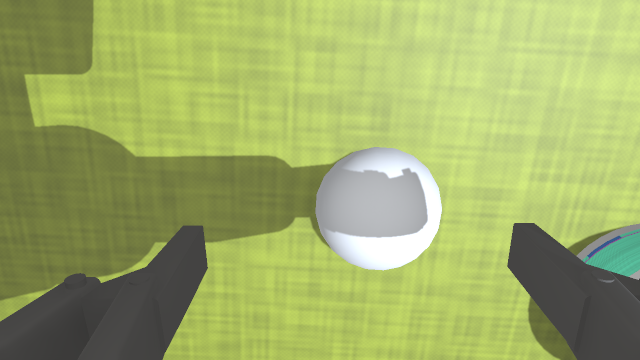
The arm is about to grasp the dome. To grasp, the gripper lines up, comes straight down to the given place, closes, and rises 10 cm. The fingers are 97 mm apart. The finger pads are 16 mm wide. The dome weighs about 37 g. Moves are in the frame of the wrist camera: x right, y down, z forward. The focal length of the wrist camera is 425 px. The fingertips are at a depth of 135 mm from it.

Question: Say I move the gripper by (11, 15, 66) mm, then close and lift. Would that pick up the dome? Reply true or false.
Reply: false
